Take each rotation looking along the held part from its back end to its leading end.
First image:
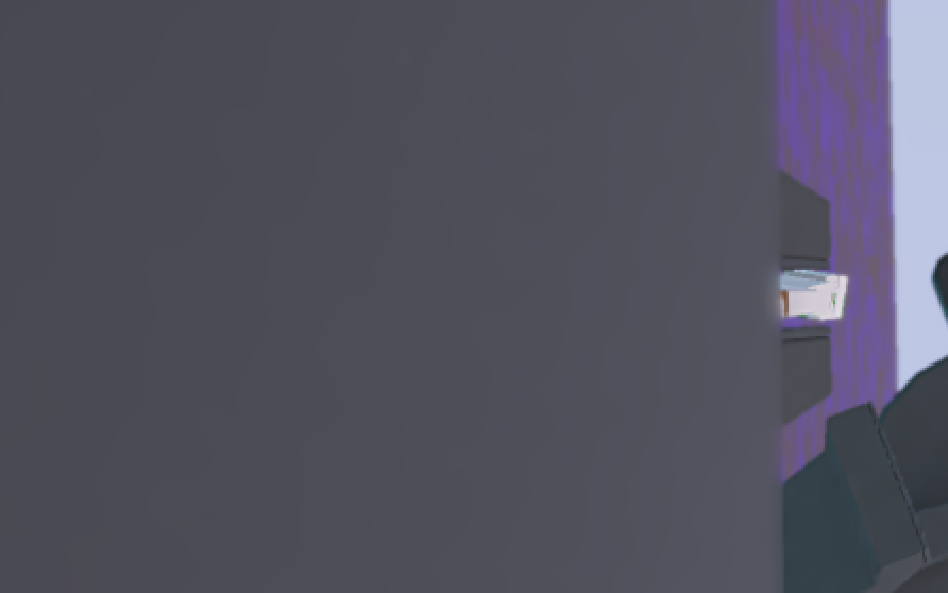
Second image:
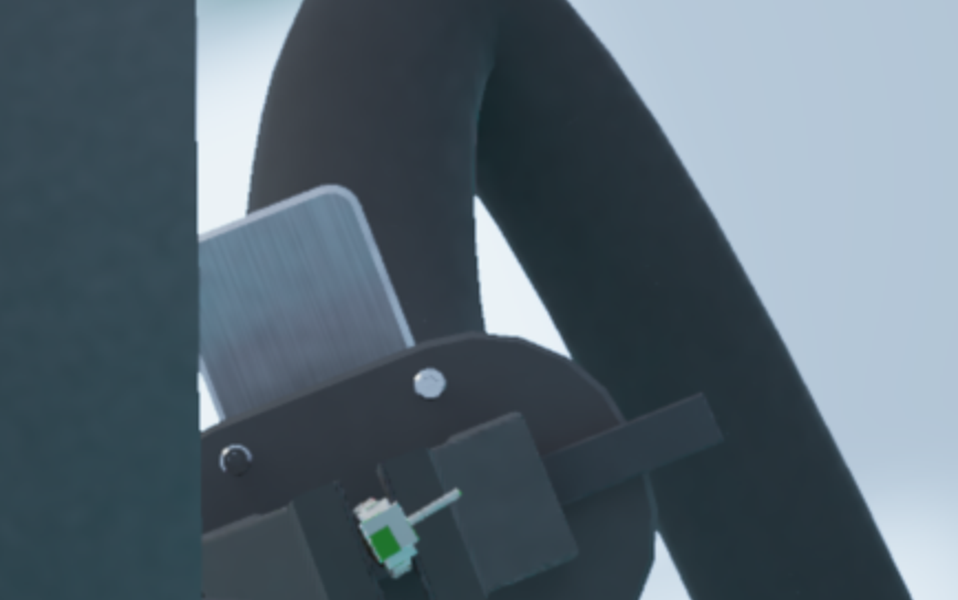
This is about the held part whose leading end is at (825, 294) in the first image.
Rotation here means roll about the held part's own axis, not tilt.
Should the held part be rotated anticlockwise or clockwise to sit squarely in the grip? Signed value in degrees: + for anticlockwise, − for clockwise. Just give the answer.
9
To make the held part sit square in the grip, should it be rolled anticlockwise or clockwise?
Anticlockwise
